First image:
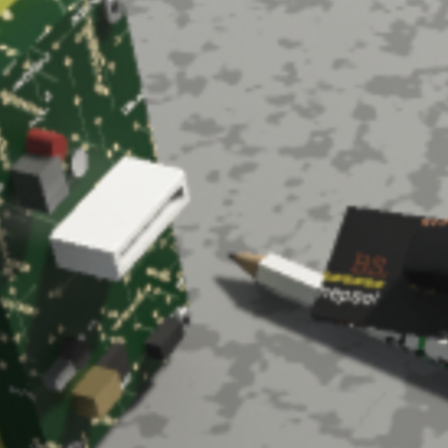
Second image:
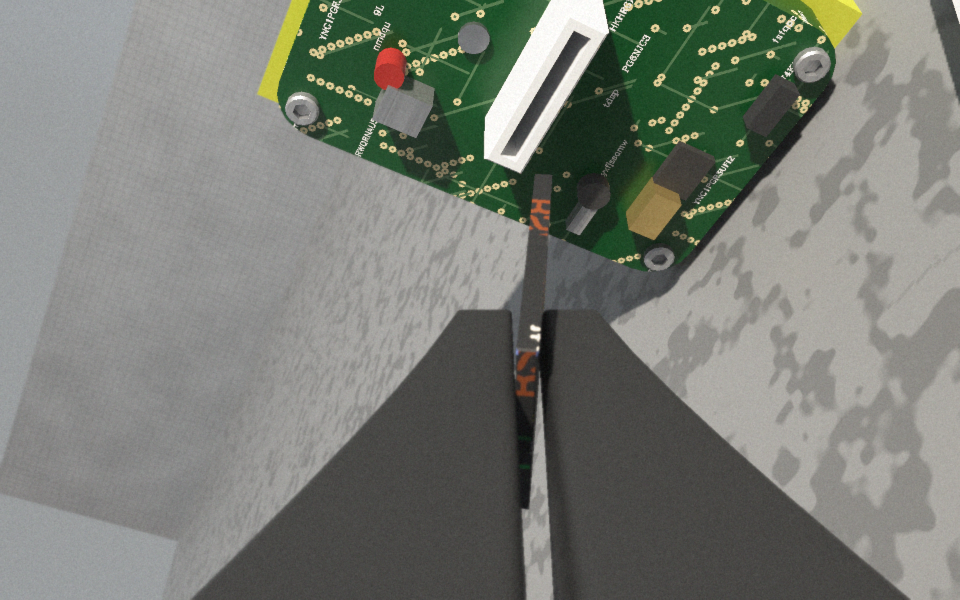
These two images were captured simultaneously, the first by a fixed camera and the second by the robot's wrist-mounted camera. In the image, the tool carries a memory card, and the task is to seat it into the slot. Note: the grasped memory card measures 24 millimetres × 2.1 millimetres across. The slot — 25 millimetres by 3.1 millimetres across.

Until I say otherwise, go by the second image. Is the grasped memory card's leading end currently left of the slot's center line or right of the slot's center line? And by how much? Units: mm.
2 mm left

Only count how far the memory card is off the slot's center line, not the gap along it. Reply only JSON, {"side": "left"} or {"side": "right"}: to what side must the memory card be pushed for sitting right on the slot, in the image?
{"side": "right"}

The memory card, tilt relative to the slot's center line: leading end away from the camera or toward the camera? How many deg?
2.7 degrees away

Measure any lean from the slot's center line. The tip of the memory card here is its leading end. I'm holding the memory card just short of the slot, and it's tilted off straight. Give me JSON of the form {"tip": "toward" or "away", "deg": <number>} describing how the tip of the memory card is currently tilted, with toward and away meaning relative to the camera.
{"tip": "away", "deg": 2.7}

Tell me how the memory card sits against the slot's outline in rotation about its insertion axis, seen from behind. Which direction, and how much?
Counterclockwise, 26.1 degrees

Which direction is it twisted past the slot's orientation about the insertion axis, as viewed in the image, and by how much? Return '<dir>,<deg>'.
counterclockwise,26.1
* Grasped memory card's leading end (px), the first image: x=330, y=262
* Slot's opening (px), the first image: x=152, y=225
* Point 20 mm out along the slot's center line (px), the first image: x=242, y=246
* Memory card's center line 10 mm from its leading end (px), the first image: x=376, y=269
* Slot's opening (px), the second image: x=543, y=99
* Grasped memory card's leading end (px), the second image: x=539, y=253
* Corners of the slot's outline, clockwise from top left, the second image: x=573, y=30, x=591, y=38, x=516, y=162, x=499, y=155
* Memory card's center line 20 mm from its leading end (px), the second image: x=530, y=357
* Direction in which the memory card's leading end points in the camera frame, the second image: [0.10, -0.63, 0.77]
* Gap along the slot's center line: 40 mm
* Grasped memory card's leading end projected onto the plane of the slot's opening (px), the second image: x=531, y=99
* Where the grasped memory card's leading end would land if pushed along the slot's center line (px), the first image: x=148, y=220

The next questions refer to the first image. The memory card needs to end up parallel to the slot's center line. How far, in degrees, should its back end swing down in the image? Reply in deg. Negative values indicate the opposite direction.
4.0

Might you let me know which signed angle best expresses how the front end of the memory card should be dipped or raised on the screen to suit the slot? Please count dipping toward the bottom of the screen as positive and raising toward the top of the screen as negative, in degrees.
-4.0°
